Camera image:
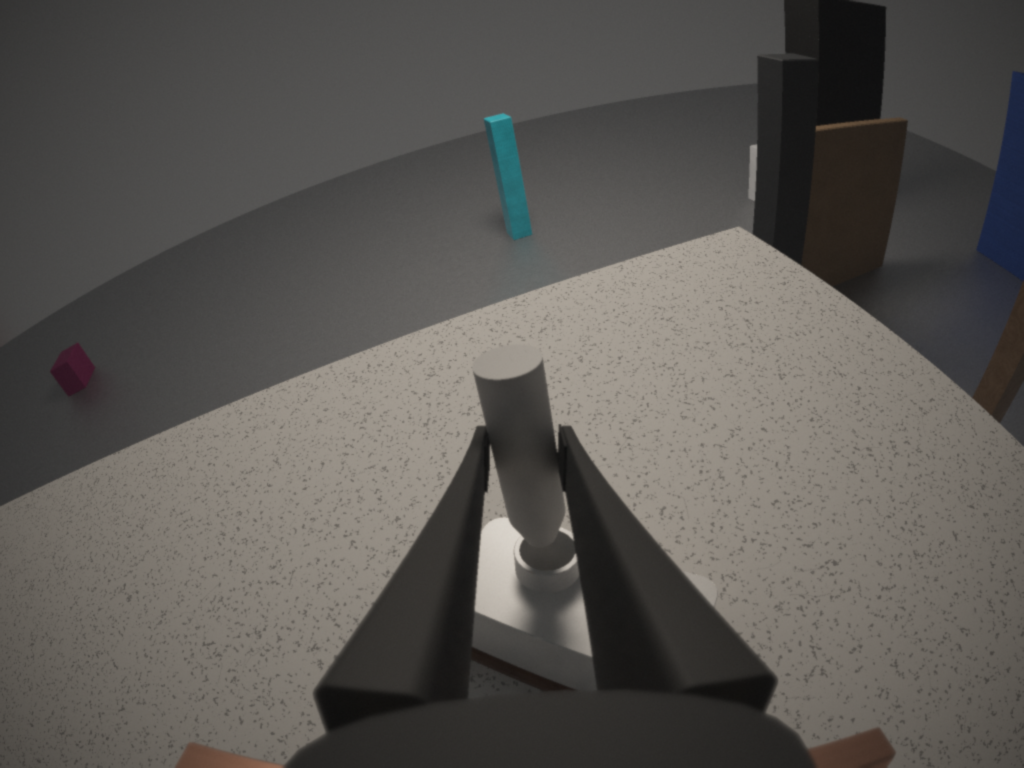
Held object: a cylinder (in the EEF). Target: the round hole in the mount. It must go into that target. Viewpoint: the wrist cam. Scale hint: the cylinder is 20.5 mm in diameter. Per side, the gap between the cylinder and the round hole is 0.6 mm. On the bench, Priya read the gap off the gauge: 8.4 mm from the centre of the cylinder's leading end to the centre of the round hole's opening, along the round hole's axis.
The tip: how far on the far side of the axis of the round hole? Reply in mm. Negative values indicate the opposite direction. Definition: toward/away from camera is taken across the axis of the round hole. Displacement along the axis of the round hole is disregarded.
-1
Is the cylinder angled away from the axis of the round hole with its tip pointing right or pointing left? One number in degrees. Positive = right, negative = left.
6.0
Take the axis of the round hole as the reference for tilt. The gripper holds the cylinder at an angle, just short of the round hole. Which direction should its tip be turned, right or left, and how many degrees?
Left, 6.0 degrees
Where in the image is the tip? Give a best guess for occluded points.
[541, 535]
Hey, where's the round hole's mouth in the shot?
[547, 549]
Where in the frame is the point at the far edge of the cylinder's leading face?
[540, 525]
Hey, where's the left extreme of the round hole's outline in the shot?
[519, 550]
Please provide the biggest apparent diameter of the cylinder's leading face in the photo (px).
30 px
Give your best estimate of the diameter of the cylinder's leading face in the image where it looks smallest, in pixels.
22 px
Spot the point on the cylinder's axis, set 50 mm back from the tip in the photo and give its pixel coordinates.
[520, 427]
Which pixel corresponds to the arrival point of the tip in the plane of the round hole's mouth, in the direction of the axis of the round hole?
[541, 550]
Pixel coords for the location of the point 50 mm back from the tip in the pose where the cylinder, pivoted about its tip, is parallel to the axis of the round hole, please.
[536, 425]
